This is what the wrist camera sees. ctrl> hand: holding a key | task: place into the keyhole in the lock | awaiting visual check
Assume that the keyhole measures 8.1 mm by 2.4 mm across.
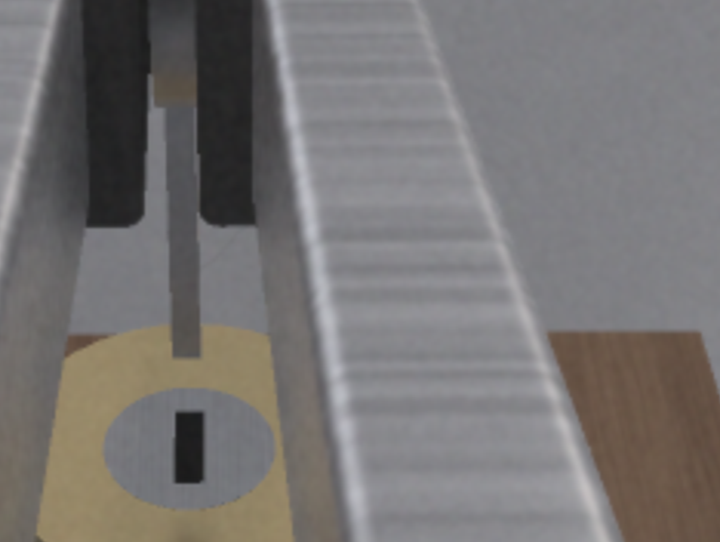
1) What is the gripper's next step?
It's lined up and straight, so slide it straight in.
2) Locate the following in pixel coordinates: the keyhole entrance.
(189, 446)
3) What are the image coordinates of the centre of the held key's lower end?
(187, 348)
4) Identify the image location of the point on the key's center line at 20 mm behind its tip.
(181, 138)
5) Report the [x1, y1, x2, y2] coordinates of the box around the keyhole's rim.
[173, 411, 204, 483]
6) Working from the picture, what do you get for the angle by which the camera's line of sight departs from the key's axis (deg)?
49
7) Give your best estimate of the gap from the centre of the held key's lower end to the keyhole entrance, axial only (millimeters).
10
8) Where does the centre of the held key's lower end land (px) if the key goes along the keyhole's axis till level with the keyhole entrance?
(189, 446)
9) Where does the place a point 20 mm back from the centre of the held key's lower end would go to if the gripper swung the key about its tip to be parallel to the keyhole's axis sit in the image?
(182, 138)
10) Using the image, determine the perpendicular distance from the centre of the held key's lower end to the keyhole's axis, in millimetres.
0
